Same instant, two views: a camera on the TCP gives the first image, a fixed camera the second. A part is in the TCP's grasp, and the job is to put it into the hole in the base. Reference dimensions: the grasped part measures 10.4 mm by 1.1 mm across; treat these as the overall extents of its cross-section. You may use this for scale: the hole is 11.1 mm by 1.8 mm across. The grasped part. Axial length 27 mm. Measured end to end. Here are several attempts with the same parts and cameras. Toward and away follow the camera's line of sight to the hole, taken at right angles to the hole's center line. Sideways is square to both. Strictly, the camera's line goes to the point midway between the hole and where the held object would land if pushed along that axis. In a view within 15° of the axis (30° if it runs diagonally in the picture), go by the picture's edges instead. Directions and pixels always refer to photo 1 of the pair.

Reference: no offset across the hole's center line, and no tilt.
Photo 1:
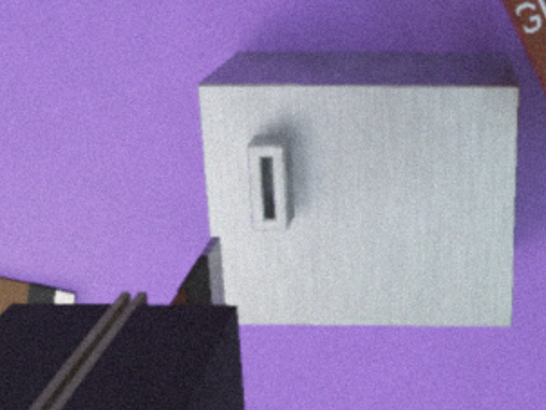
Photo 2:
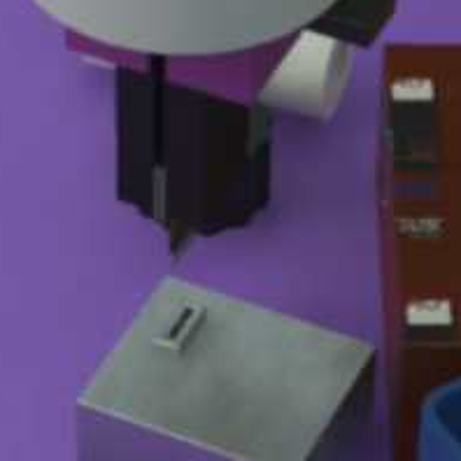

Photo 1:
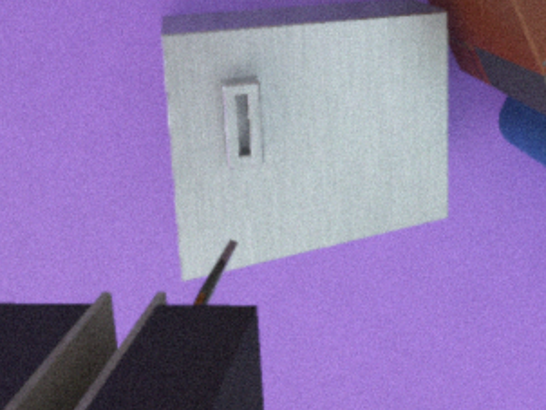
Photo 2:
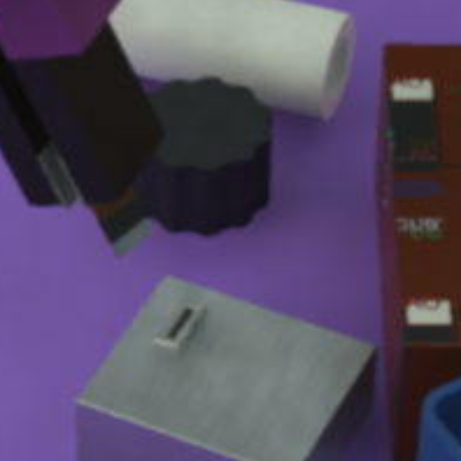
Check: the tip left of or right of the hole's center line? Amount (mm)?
8.3 mm left
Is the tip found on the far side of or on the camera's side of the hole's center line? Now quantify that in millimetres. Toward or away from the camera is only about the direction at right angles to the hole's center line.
7.8 mm to the far side
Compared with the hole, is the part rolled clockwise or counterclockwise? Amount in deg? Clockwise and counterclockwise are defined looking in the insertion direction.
26.1° clockwise
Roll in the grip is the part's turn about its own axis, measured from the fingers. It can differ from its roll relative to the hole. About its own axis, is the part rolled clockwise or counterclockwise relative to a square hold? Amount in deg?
26.1° clockwise

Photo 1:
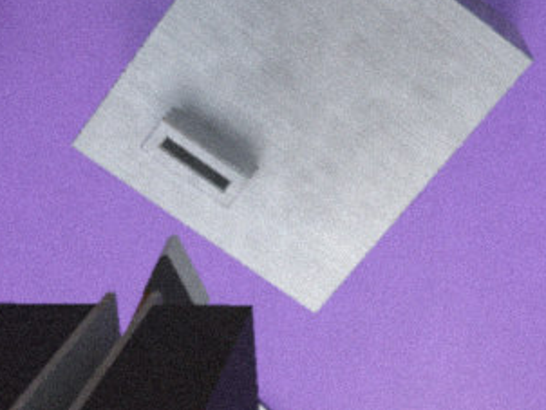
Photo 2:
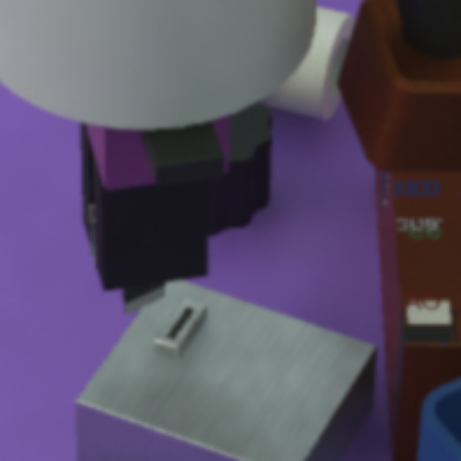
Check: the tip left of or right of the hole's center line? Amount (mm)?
8.0 mm right
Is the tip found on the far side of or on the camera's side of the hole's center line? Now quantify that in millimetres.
5.3 mm to the far side
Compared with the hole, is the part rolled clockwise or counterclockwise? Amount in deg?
33.8° clockwise
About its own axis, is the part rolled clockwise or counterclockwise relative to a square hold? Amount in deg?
17.6° counterclockwise

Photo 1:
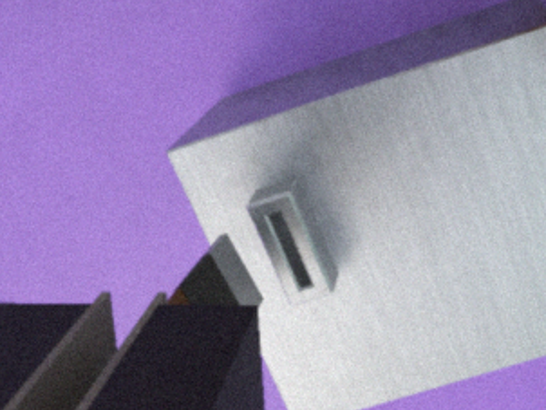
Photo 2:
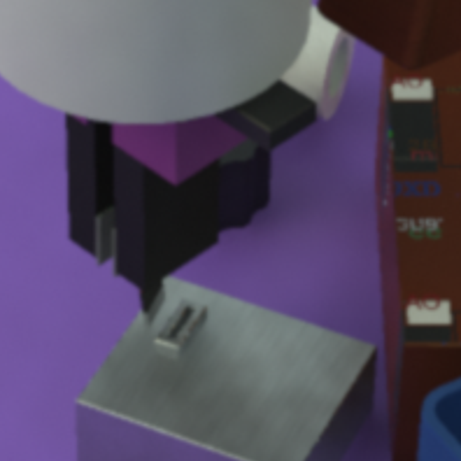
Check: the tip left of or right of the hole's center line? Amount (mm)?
4.7 mm left
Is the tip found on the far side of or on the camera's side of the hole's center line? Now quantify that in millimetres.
4.5 mm to the far side
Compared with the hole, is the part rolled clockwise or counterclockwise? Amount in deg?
5.0° counterclockwise
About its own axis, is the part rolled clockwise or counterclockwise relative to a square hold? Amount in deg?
24.7° counterclockwise
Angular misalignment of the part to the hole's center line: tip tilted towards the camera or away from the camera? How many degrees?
6.4° towards

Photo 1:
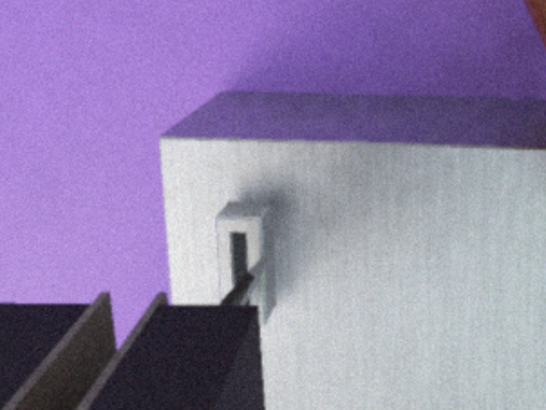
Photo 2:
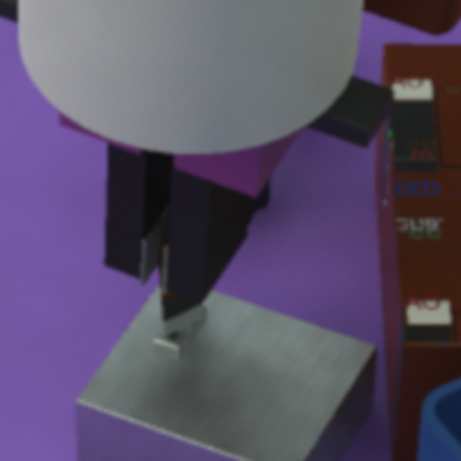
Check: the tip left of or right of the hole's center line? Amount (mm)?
2.1 mm right
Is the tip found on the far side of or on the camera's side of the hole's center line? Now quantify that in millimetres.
0.6 mm to the far side
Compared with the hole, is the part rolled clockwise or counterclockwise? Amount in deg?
28.7° clockwise
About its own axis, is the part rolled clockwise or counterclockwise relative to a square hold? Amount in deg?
29.3° clockwise
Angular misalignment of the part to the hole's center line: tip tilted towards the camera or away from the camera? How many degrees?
0.2° away
